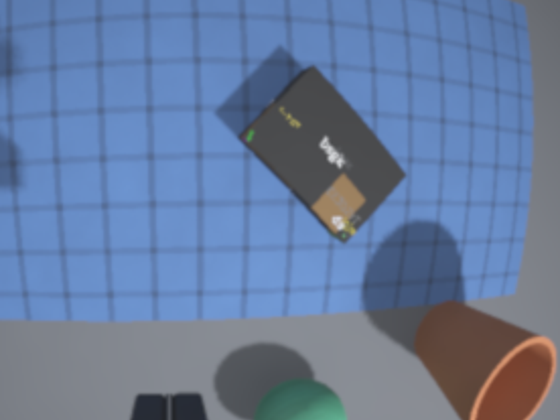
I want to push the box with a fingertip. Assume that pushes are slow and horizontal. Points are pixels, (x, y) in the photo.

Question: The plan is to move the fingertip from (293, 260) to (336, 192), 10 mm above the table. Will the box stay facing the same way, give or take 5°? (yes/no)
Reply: no
